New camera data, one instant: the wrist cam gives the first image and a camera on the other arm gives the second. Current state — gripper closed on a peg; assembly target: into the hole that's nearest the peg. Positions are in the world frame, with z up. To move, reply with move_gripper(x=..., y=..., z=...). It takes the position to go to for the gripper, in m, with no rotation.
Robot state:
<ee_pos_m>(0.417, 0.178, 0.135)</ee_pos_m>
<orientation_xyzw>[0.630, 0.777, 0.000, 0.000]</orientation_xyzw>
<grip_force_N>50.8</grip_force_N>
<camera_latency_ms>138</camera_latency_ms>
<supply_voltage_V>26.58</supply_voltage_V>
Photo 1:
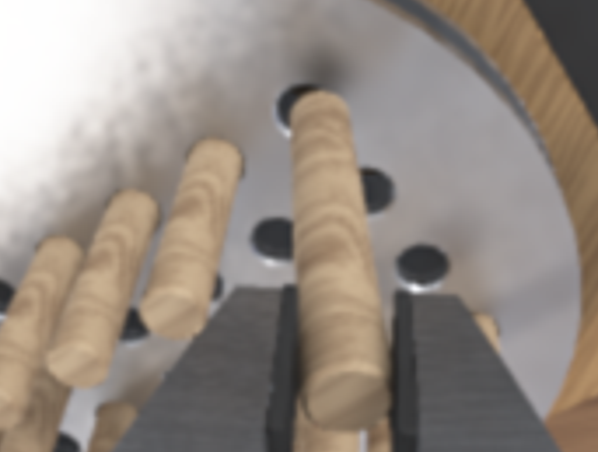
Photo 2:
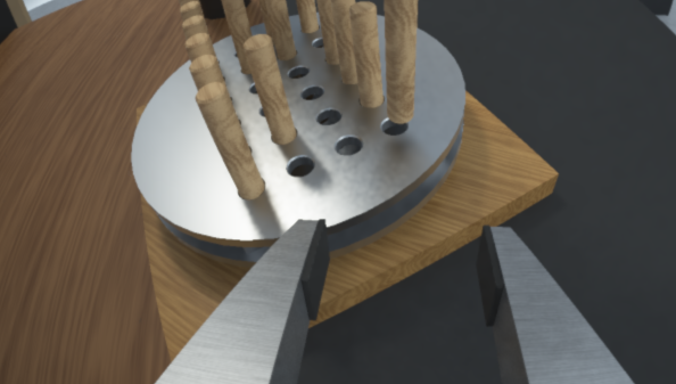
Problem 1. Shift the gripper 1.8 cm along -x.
move_gripper(x=0.399, y=0.178, z=0.135)
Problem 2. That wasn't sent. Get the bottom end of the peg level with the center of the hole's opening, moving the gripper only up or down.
move_gripper(x=0.417, y=0.178, z=0.125)
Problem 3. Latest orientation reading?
[0.630, 0.777, 0.000, 0.000]
